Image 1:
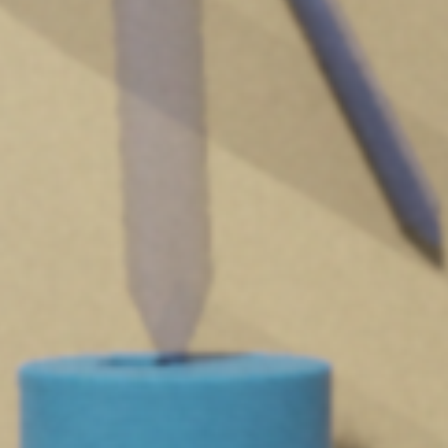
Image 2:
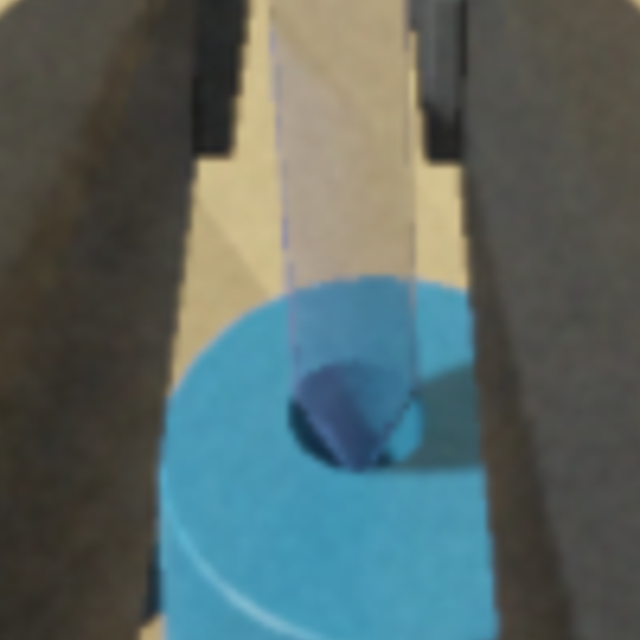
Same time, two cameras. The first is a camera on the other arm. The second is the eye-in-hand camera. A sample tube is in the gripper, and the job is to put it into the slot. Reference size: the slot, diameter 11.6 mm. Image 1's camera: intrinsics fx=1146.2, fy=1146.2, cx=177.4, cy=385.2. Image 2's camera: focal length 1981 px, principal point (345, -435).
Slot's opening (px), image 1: (144, 362)
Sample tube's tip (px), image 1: (173, 362)
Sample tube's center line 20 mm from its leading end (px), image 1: (165, 189)
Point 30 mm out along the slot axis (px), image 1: (141, 107)
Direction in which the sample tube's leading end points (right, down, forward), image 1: [0.05, 0.99, 0.14]
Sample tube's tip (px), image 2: (359, 460)
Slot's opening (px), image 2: (356, 414)
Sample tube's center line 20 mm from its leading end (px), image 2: (350, 275)
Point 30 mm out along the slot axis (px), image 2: (364, 133)
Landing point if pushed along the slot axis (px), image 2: (358, 462)
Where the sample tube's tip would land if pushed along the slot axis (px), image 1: (173, 364)

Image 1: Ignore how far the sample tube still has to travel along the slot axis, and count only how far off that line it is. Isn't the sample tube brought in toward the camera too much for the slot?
Yes

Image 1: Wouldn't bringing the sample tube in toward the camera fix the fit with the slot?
No

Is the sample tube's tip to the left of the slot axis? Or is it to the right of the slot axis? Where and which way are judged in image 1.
Right

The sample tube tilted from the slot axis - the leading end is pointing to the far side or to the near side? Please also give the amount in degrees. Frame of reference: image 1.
Far side, 2°

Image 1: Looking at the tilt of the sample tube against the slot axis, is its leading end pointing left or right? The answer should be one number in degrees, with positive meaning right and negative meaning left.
+2

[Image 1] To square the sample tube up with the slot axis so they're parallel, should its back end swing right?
Yes
